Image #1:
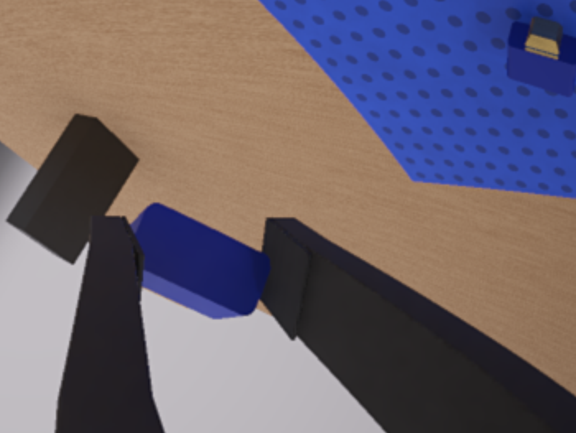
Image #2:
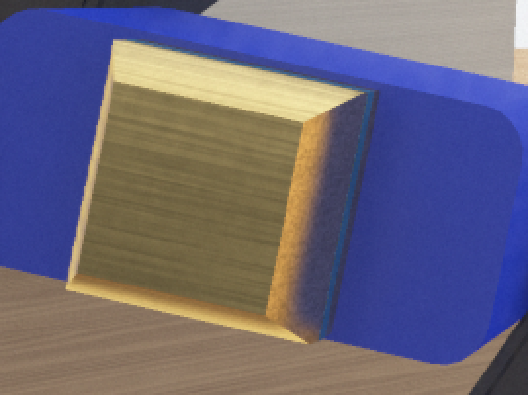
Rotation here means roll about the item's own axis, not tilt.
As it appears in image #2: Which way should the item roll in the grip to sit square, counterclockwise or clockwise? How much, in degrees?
25 degrees clockwise
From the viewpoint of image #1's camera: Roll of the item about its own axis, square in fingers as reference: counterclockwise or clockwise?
Clockwise
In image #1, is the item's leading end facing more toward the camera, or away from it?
Away
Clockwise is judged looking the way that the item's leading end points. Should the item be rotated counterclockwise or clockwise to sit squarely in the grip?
Counterclockwise
